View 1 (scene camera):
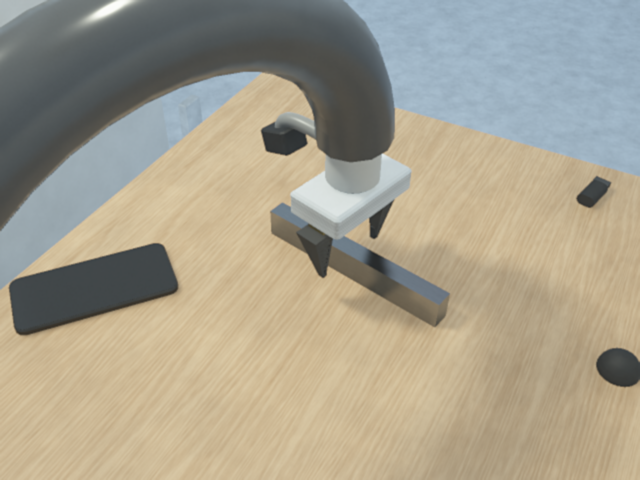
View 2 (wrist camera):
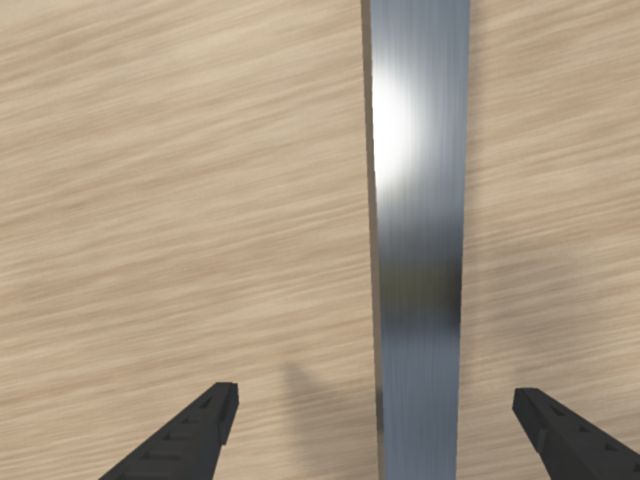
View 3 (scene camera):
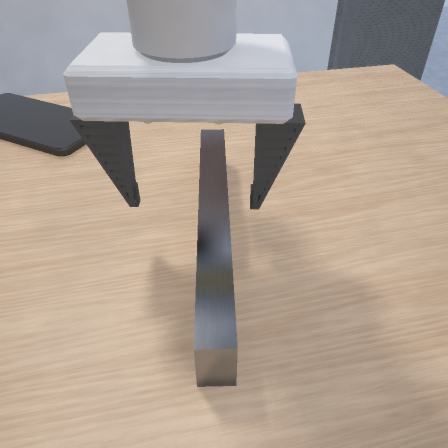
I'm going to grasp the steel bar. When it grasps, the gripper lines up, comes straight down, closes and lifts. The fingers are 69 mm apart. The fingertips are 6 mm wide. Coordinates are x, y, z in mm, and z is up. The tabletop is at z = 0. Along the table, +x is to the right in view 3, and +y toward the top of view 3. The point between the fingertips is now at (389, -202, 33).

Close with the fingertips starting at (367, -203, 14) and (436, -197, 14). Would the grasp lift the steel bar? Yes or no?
Yes
